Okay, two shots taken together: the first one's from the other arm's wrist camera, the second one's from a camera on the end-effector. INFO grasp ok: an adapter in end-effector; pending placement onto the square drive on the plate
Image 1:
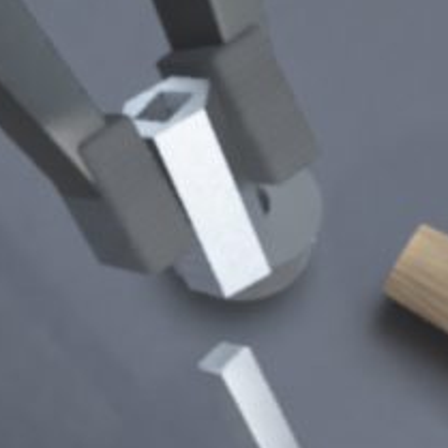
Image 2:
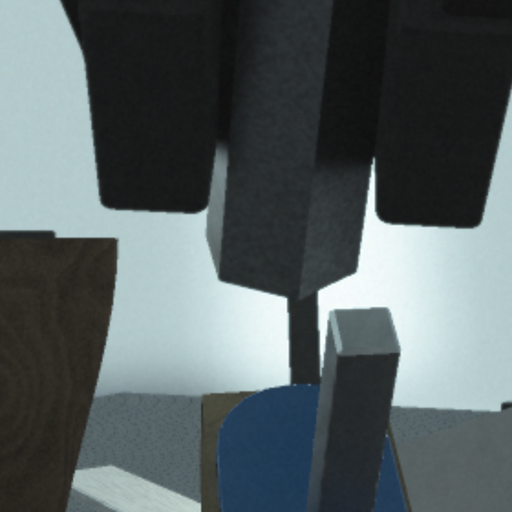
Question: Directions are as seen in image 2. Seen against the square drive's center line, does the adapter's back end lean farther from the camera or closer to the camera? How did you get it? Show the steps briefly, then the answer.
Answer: If it were straight, the adapter would be seen about 49° from end-on
It's seen about 57° from end-on
Its back end leans 57 - 49 = 8° farther from the camera, so its leading end points closer to the camera
So: farther
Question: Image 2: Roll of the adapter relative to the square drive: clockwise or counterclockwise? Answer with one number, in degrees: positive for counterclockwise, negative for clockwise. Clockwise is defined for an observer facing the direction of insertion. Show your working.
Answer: Across its leading end, its midline runs from (211, 260) to (346, 253)
Matched to the square drive, that would run from (210, 256) to (347, 256)
So it's rolled about 5° counterclockwise
So: +5
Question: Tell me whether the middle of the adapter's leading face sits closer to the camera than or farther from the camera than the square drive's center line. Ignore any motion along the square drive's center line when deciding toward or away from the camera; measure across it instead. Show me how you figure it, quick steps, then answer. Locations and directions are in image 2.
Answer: Image 2: leading end at (280, 256), square drive at (364, 327)
Image 1: leading end at (233, 266), square drive at (221, 355)
Let g be the gap along the axis, d the offset away from image 2's camera, and s the offset to the right in image 2
s ≈ -8.7 mm
In image 2 it looks 5.2 mm out along the axis: 0.71 g + 0.7 d + 0.04 s = 5.2
In image 1 it looks 11.2 mm out along the axis: 0.87 g - 0.48 d - 0.15 s = 11.2
Solving: g = 10.1 mm, d = -2.3 mm
So: closer
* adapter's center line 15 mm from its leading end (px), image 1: (198, 188)
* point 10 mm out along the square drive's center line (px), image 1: (194, 303)
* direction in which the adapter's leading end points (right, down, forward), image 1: [0.40, 0.68, 0.61]
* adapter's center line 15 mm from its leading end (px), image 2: (295, 109)
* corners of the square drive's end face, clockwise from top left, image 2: (333, 309), (386, 306), (396, 345), (342, 348)
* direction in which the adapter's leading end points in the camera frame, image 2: [-0.11, 0.90, 0.43]
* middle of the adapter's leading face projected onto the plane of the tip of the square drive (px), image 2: (274, 335)
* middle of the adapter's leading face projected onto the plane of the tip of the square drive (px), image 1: (258, 318)
